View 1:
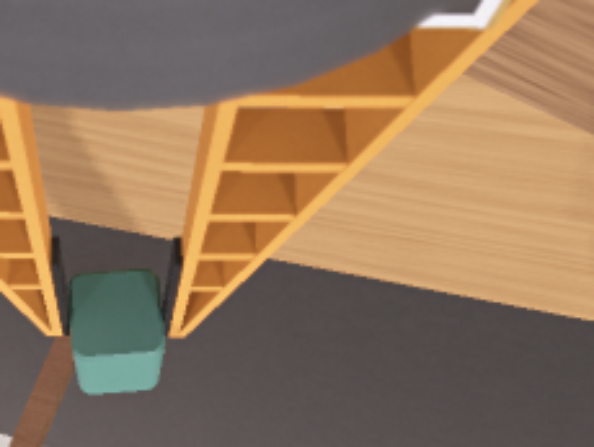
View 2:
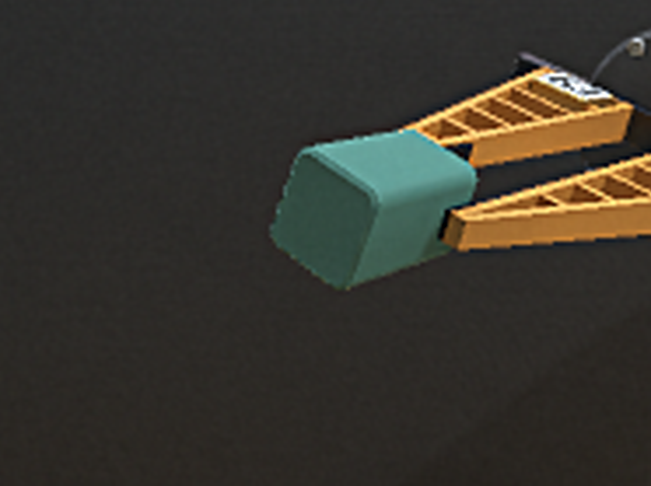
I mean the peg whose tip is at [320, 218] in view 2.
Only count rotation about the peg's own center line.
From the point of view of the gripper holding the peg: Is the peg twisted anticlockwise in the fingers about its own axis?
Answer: yes
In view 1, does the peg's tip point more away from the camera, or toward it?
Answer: away
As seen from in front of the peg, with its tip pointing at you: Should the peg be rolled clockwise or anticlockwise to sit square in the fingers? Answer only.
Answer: anticlockwise
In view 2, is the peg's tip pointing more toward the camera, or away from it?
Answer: toward
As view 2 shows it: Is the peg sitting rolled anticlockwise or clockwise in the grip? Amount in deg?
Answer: clockwise, 5 deg
